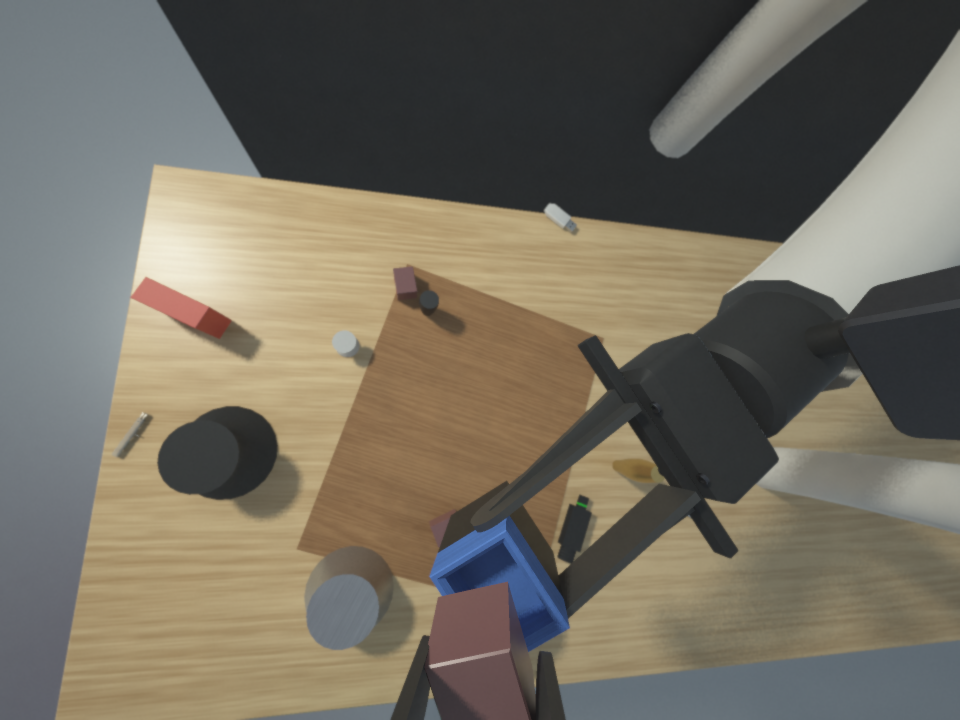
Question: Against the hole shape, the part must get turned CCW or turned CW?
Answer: CCW
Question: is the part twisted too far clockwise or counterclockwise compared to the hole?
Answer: clockwise
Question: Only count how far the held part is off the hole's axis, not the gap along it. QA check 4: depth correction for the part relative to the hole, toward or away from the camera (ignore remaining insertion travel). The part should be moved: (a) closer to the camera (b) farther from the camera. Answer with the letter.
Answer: a
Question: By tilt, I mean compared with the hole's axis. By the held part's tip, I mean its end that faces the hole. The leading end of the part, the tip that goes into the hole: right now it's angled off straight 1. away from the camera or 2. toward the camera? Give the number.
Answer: 2
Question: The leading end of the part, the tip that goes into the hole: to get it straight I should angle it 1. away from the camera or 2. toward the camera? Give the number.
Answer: 1
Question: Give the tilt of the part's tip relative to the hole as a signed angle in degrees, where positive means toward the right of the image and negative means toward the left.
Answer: -2°
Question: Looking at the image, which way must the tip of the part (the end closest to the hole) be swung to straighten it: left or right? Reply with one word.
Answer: right
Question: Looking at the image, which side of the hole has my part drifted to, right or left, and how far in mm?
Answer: Left, 4 mm
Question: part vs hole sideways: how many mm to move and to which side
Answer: 4 mm, right
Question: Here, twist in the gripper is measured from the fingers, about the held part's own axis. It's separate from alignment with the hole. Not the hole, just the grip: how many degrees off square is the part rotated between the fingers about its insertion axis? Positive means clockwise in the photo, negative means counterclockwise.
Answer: -19°
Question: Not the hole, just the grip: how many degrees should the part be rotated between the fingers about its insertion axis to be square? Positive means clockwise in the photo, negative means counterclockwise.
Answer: 19°
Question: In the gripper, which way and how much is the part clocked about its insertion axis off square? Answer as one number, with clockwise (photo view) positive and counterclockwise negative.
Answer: -19°
